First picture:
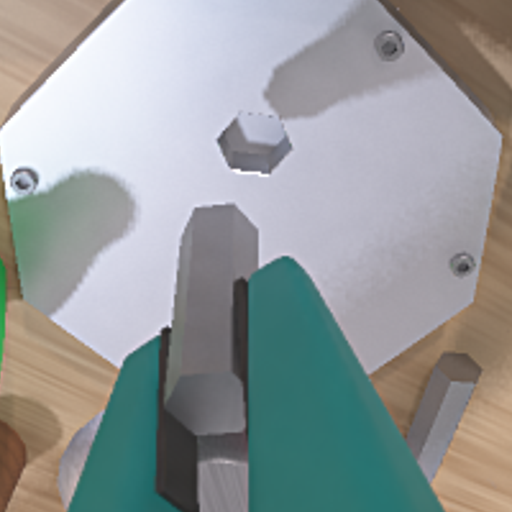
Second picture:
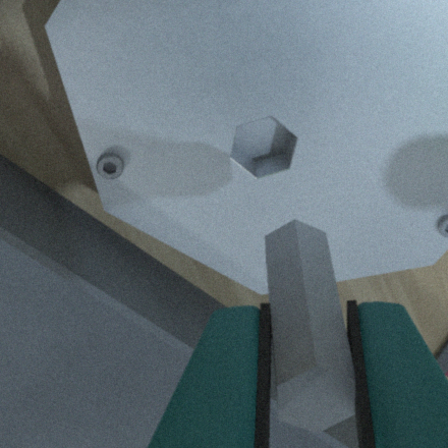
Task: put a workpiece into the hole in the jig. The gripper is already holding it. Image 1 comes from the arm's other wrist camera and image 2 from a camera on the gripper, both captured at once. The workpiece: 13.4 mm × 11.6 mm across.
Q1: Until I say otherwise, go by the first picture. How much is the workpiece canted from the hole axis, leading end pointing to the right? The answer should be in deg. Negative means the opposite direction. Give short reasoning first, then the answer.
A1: Leading end at (219, 233)
30 mm back along its center line: (214, 350)
If it were straight, that would be at (214, 350)
The difference has a component of 0.0 px to the right
At about 6.95 px/mm, that's 0.0 / 6.95 = 0.0 mm
Its tail end leans asin(0.0 / 30) = 0° that way
So: 0
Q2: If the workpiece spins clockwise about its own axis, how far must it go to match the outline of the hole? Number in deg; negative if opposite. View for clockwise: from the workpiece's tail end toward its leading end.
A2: 15
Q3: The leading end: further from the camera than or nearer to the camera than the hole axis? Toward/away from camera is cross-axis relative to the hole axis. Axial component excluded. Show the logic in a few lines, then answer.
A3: The first picture: leading end at (219, 233), hole at (254, 144)
The second picture: leading end at (295, 249), hole at (264, 148)
Let g be the gap along the axis, d the offset away from the first picture's camera, and s the offset to the right in the first picture
s ≈ -6.5 mm
In the first picture it looks 15.1 mm out along the axis: 0.47 g + 0.88 d + 0.03 s = 15.1
In the second picture it looks 19.6 mm out along the axis: 0.44 g - 0.69 d - 0.58 s = 19.6
Solving: g = 34.4 mm, d = -1.0 mm
So: Nearer
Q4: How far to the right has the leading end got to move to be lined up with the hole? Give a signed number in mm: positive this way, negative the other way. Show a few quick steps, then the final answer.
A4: Leading end at (219, 233), hole at (254, 144)
Gap along the axis ≈ 34.5 mm
Pushed straight in, it lands at (223, 138)
Its miss has a component of 31.7 px to the left
Scale that way ≈ 4.91 px/mm
Offset = 31.7 / 4.91 = 6.5 mm
So: 6.5
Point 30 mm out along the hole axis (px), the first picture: (256, 225)
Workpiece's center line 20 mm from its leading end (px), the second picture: (304, 313)
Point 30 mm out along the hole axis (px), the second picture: (270, 216)
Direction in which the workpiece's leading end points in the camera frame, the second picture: [-0.11, -0.51, 0.86]
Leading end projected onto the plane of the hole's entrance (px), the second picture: (284, 166)
